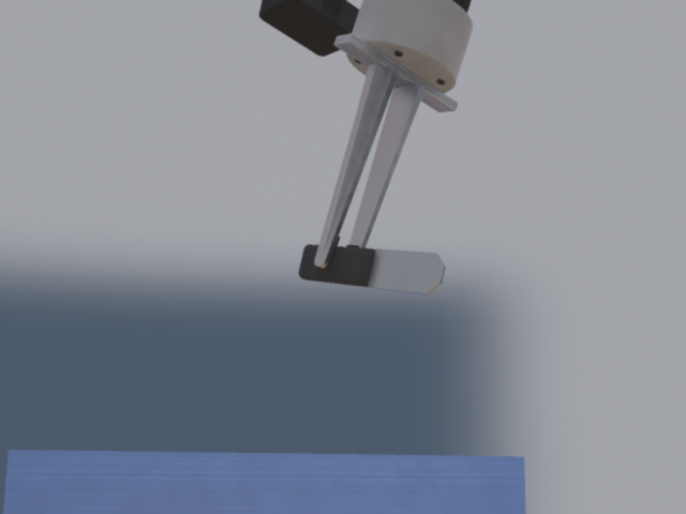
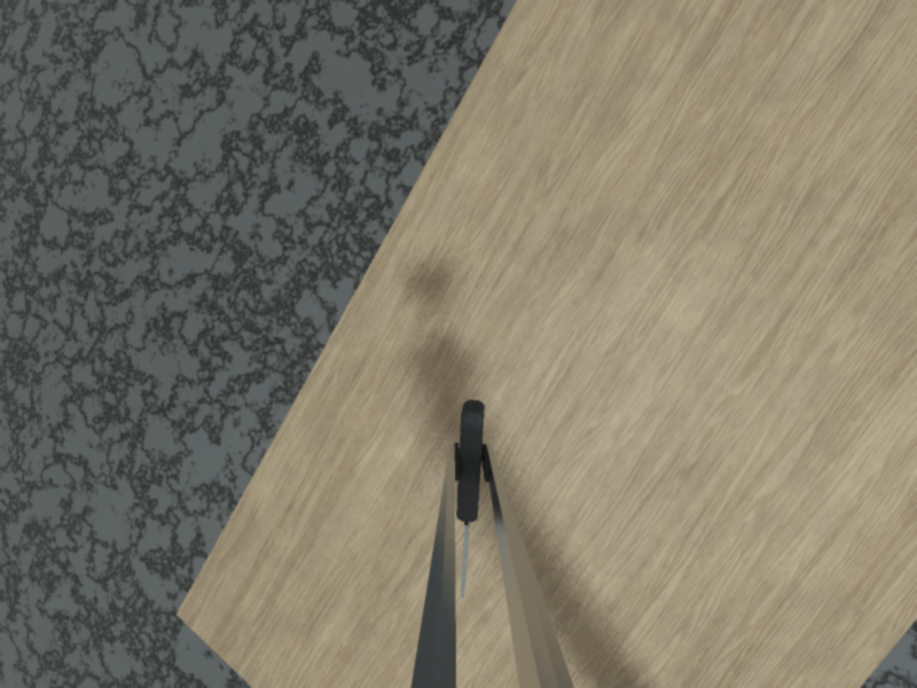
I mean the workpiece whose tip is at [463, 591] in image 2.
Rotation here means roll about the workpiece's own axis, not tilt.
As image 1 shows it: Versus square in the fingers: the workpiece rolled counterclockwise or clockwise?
Counterclockwise
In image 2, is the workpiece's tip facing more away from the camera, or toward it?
Away
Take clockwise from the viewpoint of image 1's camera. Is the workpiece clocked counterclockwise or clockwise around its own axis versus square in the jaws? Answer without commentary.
Counterclockwise
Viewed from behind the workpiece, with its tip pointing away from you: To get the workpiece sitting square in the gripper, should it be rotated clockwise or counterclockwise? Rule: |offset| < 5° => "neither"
Counterclockwise
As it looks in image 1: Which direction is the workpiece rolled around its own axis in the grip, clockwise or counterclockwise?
Counterclockwise
